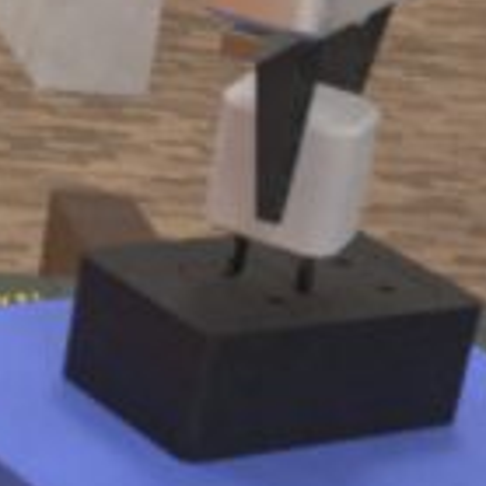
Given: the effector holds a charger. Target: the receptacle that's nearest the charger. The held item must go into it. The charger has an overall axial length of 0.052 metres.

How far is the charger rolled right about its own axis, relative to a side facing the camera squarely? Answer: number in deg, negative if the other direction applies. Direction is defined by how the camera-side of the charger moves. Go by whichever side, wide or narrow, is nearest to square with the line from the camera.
-18
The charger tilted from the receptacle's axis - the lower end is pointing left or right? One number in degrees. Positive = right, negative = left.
0
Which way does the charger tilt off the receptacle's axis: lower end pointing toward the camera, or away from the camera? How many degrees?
away, 7°
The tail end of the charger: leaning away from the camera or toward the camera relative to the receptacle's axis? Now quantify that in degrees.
toward, 7°
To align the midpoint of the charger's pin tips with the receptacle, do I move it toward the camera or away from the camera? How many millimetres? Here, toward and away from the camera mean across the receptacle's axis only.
Hard to tell from this view: probably between 5.0 mm toward and 7.0 mm away. I'd look again from closer, or from another side.
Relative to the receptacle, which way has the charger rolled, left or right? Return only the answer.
right
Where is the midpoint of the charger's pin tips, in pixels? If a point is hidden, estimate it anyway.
(269, 280)
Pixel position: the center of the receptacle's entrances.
(253, 287)
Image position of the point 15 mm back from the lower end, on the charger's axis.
(278, 229)
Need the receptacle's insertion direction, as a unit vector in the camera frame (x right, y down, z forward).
[-0.15, 0.88, 0.45]
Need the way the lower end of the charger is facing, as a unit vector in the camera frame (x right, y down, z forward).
[-0.12, 0.82, 0.56]
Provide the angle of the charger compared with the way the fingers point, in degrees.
7°
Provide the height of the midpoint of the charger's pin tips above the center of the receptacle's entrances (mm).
1.8 mm
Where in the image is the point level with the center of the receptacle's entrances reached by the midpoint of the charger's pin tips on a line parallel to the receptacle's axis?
(267, 286)
